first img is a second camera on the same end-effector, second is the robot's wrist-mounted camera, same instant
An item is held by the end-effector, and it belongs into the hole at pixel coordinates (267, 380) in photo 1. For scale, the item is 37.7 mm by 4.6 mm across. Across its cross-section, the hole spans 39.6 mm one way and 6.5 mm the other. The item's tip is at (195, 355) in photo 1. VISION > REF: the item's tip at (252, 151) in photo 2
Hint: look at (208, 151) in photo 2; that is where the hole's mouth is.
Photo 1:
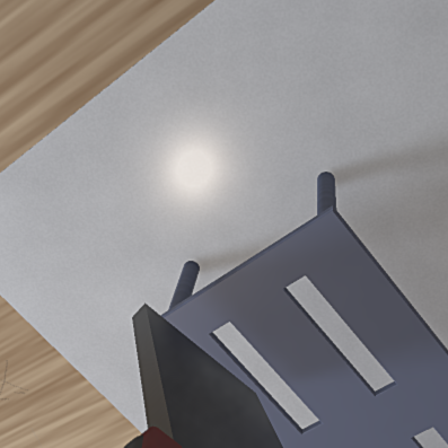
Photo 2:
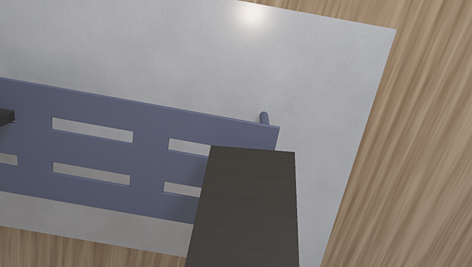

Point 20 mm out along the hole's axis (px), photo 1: (261, 437)
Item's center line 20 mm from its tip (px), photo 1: (208, 392)
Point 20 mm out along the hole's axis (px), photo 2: (203, 170)
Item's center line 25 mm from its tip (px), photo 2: (248, 196)
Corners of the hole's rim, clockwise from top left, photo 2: (168, 138), (250, 152), (248, 164), (167, 150)
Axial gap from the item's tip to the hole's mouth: 6 mm
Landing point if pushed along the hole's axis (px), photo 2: (252, 146)
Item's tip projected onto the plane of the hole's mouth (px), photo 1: (199, 339)
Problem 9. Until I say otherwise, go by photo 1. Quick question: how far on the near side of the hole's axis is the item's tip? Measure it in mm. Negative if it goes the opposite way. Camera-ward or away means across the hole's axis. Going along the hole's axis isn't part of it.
9
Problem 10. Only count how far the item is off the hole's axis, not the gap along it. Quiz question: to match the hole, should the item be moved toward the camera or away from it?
Away from it
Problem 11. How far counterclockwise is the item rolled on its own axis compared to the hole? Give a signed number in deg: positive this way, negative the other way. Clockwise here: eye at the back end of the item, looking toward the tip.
7.4
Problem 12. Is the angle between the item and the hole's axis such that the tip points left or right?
Left
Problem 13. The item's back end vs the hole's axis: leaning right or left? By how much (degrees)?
Right, 15.2 degrees
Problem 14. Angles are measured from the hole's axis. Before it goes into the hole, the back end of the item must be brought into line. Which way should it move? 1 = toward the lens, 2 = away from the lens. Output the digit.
2
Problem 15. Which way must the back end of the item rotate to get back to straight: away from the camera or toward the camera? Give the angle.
Away from the camera, 17.8°
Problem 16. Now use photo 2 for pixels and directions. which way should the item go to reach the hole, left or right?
left
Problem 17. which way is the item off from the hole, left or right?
right
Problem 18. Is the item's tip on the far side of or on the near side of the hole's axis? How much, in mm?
Near side, 6 mm
